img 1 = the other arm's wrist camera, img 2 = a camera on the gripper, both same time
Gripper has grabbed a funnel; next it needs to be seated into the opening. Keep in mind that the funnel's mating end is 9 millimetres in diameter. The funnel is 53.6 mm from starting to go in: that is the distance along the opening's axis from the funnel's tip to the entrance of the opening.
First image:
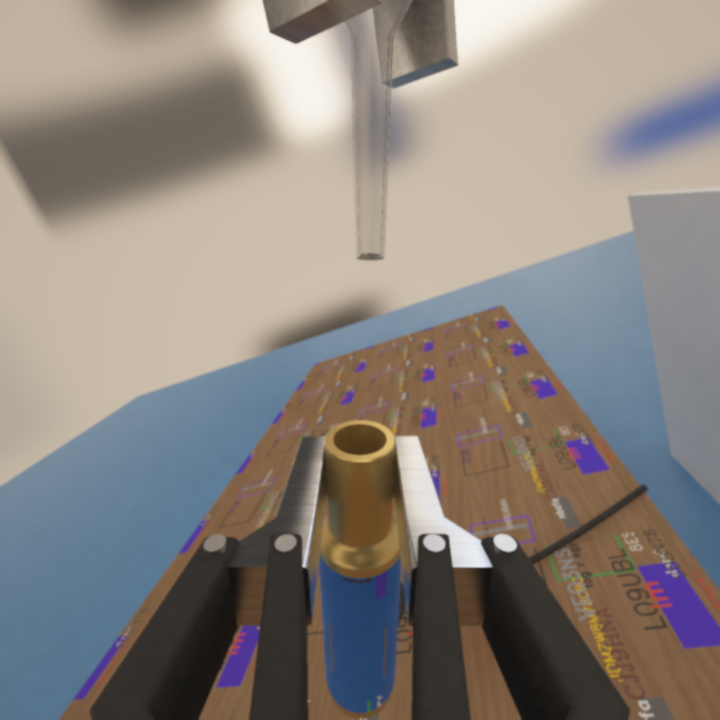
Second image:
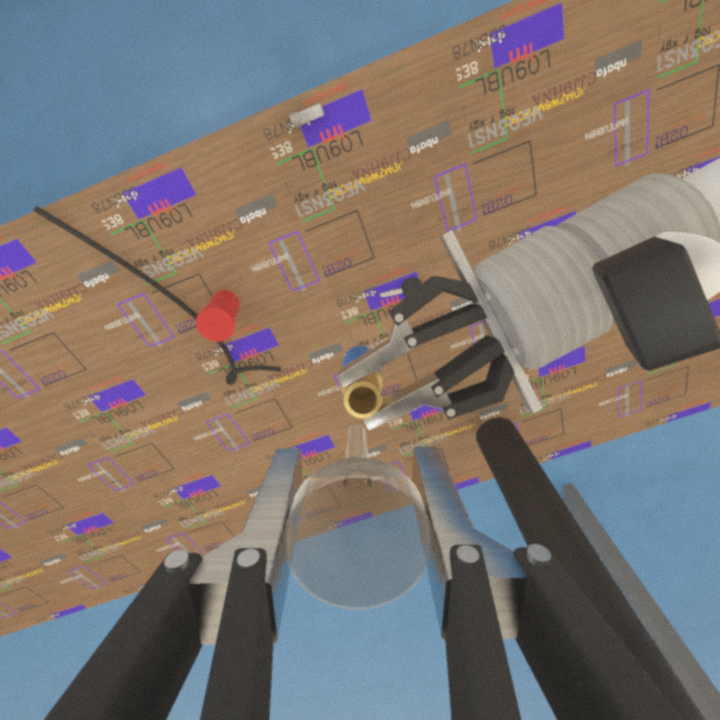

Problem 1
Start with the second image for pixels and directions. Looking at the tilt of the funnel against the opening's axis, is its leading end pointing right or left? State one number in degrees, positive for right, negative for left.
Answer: 0.0

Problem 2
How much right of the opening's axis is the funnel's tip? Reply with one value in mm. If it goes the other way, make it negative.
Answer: -3.4

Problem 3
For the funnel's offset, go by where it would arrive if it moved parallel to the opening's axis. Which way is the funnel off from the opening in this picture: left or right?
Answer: left

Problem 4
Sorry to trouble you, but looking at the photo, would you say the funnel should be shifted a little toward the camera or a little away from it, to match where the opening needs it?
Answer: away

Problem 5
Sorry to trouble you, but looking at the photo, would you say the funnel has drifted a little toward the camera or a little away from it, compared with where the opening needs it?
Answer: toward
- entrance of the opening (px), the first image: (359, 438)
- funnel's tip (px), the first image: (370, 258)
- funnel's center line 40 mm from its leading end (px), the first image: (371, 70)
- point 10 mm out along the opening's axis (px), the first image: (359, 410)
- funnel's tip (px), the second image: (356, 431)
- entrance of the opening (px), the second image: (362, 400)
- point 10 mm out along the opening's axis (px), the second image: (363, 405)
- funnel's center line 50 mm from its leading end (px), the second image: (357, 488)
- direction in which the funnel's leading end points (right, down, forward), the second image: [-0.01, -0.18, 0.98]
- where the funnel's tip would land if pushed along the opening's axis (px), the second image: (356, 398)
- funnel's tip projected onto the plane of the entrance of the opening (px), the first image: (368, 434)

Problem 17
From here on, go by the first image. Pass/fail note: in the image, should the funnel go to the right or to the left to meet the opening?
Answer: To the left

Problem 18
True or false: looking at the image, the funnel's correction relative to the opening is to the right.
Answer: False
